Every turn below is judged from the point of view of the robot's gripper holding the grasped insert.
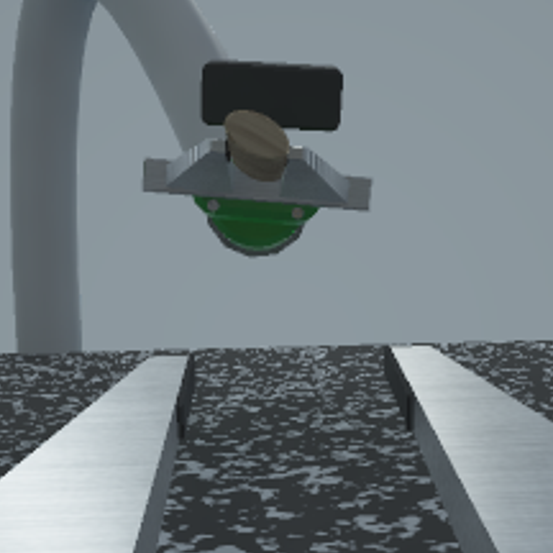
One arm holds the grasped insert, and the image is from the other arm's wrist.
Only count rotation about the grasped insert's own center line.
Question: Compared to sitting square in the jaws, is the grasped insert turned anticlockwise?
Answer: yes
